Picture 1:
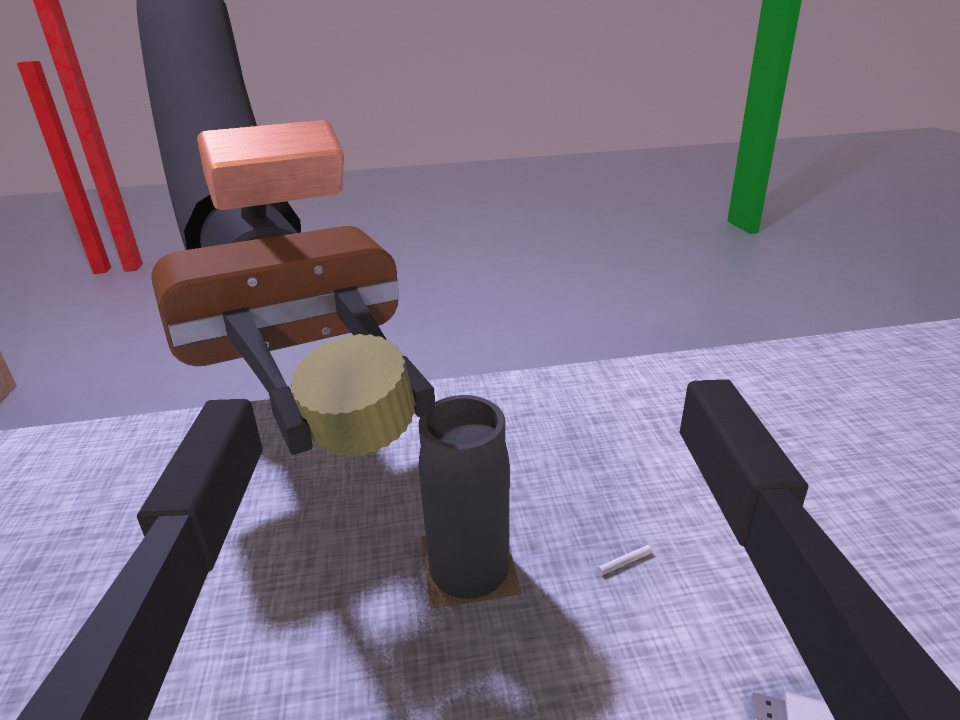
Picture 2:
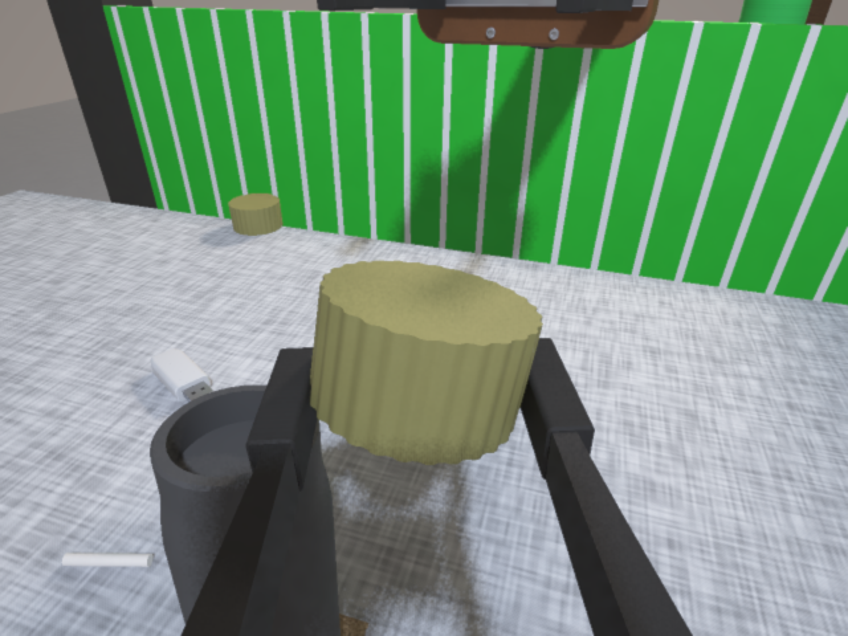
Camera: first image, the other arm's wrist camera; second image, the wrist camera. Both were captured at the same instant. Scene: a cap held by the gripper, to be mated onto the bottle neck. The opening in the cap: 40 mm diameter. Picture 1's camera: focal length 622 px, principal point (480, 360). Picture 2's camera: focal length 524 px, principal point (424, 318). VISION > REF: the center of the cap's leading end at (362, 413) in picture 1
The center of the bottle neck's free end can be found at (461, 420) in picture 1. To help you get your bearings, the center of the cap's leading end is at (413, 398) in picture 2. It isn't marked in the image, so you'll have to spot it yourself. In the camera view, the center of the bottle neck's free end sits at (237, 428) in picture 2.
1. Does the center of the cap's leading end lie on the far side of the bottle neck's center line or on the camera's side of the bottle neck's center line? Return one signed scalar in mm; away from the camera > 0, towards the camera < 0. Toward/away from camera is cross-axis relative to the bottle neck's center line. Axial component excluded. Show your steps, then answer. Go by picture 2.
Picture 2: leading end at (413, 398), bottle neck at (237, 428)
Picture 1: leading end at (362, 413), bottle neck at (461, 420)
Let g be the gap along the axis, d the offset away from picture 2's camera, and s the offset to the right in picture 2
s ≈ 39.0 mm
In picture 2 it looks -1.5 mm out along the axis: 0.79 g + 0.6 d - 0.11 s = -1.5
In picture 1 it looks 4.9 mm out along the axis: 0.77 g - 0.52 d - 0.37 s = 4.9
Solving: g = 15.0 mm, d = -15.0 mm
Answer: -15.0

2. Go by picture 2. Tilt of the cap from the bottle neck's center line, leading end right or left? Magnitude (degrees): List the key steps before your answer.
Leading end at (413, 398)
20 mm back along its center line: (429, 313)
If it were straight, that would be at (415, 315)
The difference has a component of 14.9 px right
At about 4.93 px/mm, that's 14.9 / 4.93 = 3.0 mm
Its tail end leans asin(3.0 / 20) = 9° that way, so its leading end points left
Answer: 9 degrees left

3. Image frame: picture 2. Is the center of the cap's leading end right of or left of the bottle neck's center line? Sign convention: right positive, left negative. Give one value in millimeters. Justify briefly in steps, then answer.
Leading end at (413, 398), bottle neck at (237, 428)
Gap along the axis ≈ 15.1 mm
Pushed straight on, it lands at (411, 452)
Its miss has a component of 171.6 px right
Scale that way ≈ 4.4 px/mm
Offset = 171.6 / 4.4 = 39.0 mm
Answer: 39.0

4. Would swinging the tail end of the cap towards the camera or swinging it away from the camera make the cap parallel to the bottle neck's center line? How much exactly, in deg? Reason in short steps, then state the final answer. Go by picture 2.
Leading end at (413, 398)
20 mm back along its center line: (429, 313)
If it were straight, that would be at (415, 315)
The difference has a component of 3.2 px away from the camera
At about 2.5 px/mm, that's 3.2 / 2.5 = 1.3 mm
Its tail end leans asin(1.3 / 20) = 4° that way, so its leading end points towards the camera
Answer: 4 degrees towards
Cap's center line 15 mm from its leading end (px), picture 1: (353, 387)
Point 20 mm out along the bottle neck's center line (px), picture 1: (460, 383)
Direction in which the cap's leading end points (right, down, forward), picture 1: [0.10, 0.73, 0.67]
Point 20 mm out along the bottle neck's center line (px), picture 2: (226, 356)
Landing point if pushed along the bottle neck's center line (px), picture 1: (366, 441)

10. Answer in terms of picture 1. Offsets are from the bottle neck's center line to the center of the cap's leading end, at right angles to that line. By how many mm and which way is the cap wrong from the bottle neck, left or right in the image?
41.3 mm left

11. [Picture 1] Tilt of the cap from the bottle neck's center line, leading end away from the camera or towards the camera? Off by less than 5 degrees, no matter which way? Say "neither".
Away

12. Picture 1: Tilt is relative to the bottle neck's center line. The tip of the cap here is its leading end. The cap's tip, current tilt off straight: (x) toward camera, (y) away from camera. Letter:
y
